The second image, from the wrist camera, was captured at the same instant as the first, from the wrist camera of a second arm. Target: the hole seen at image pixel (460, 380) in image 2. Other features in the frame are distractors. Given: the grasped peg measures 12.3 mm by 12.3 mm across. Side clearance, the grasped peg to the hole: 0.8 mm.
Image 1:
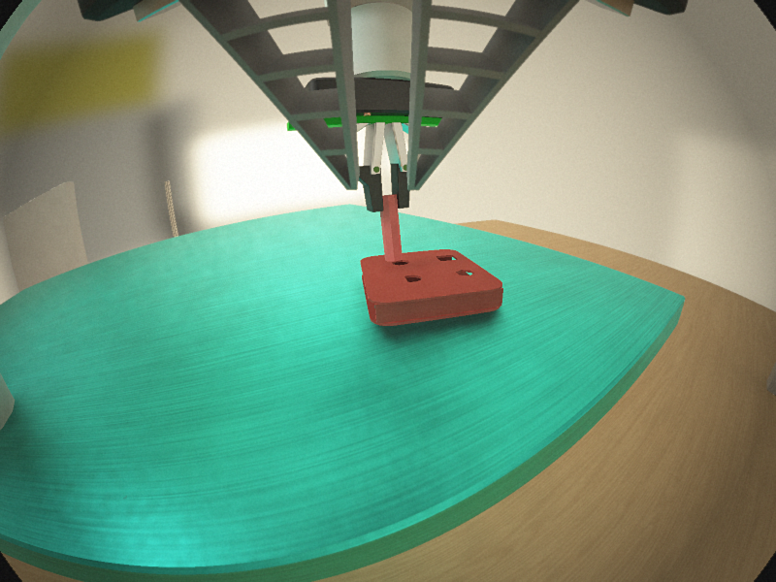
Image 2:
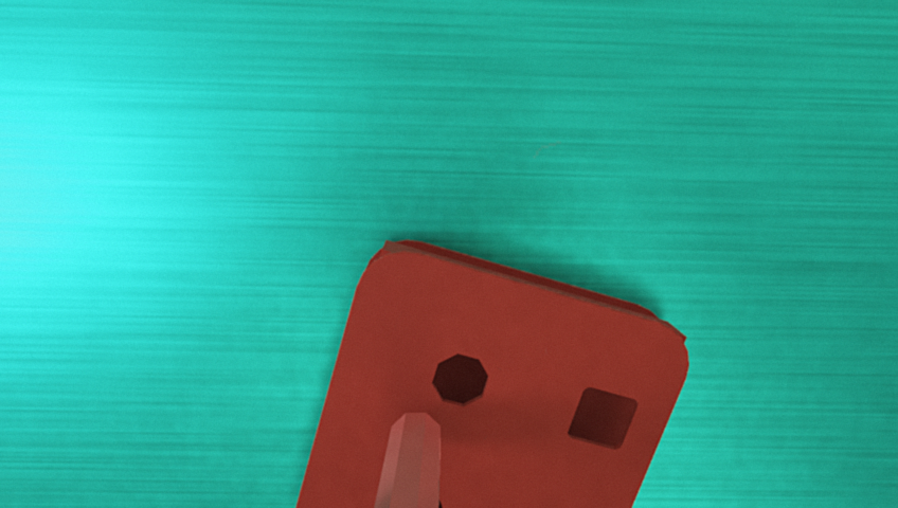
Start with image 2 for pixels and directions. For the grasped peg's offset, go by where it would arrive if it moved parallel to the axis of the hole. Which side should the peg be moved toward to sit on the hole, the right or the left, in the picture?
right
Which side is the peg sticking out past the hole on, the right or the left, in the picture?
left
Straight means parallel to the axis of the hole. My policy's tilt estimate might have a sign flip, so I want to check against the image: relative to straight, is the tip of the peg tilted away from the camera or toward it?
The tip is tilted away from the camera.
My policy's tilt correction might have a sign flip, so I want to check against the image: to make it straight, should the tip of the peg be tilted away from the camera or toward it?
The tip should be tilted toward the camera.
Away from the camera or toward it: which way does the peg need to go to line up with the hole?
toward
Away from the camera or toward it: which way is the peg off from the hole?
away
